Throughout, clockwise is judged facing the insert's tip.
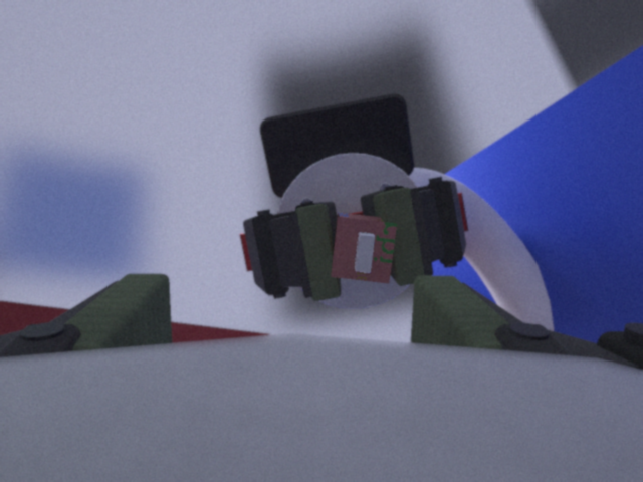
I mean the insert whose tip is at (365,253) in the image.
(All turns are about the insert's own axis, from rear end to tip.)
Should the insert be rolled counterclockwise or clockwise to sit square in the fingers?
counterclockwise
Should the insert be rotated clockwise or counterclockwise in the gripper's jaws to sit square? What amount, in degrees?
counterclockwise, 17 deg
